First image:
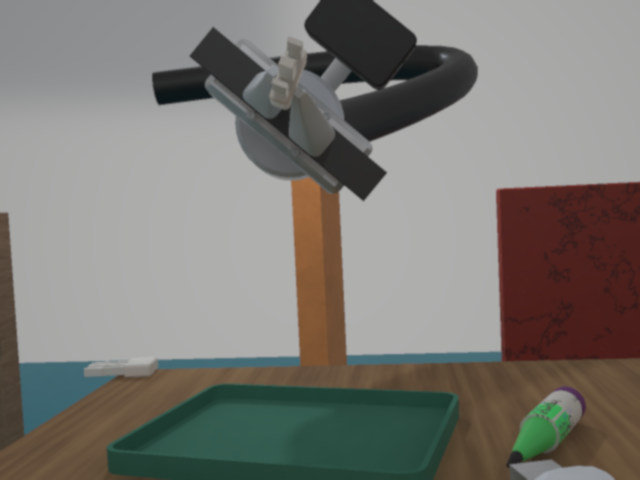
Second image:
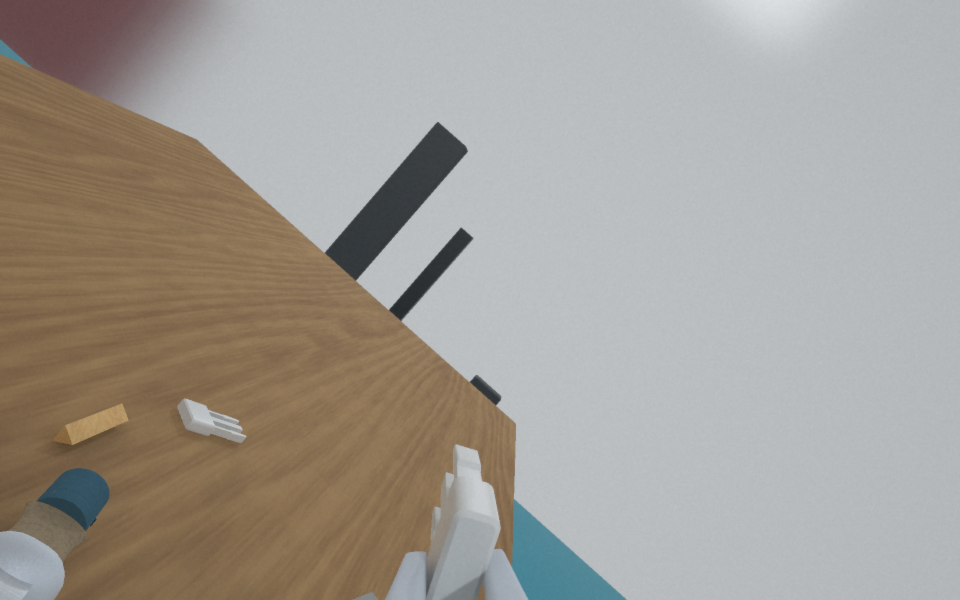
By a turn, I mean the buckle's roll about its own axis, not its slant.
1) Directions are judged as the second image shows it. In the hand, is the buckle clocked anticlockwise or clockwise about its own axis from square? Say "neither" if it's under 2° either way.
clockwise
